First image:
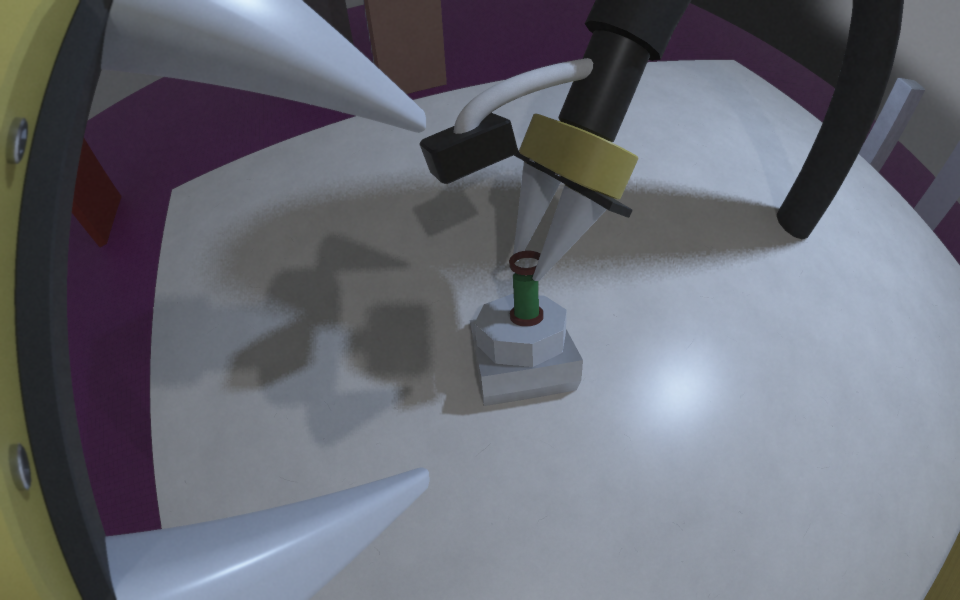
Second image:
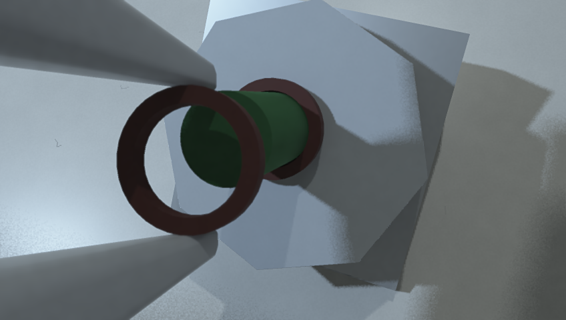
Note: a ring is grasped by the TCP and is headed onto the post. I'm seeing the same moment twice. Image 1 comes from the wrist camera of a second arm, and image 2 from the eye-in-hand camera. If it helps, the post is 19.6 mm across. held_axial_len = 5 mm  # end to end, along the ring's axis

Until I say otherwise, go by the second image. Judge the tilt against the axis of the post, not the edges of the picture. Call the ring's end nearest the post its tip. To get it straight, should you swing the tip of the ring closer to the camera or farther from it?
closer

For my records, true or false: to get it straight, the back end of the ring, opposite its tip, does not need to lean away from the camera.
False

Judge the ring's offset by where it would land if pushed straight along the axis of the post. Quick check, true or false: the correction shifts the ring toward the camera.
True

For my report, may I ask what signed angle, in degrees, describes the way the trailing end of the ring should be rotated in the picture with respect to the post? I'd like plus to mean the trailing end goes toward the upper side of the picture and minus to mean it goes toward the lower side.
-6°

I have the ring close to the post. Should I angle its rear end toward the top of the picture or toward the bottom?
Bottom

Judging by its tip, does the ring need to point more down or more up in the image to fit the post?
up

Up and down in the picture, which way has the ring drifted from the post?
Down

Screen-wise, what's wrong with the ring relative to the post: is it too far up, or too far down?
It's too far down on the screen.
